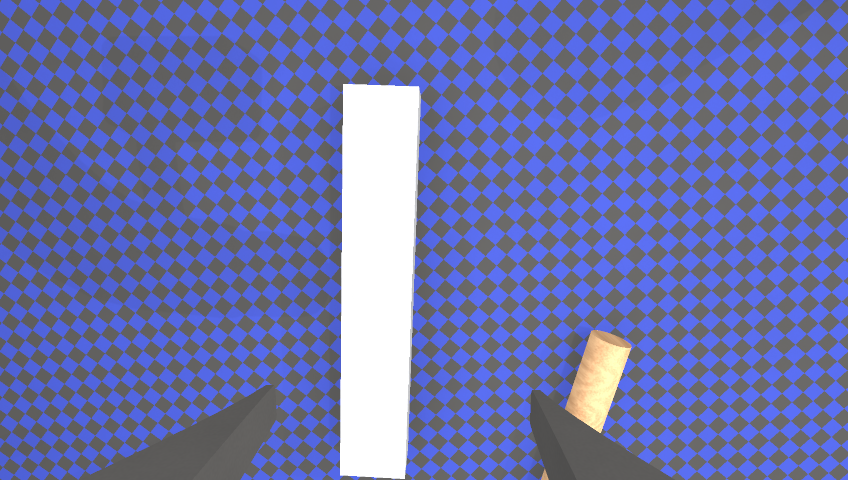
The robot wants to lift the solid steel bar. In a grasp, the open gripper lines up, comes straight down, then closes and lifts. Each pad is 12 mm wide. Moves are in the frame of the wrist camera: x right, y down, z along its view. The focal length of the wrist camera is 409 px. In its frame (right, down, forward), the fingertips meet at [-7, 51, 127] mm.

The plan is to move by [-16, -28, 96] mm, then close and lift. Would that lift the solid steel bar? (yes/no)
yes
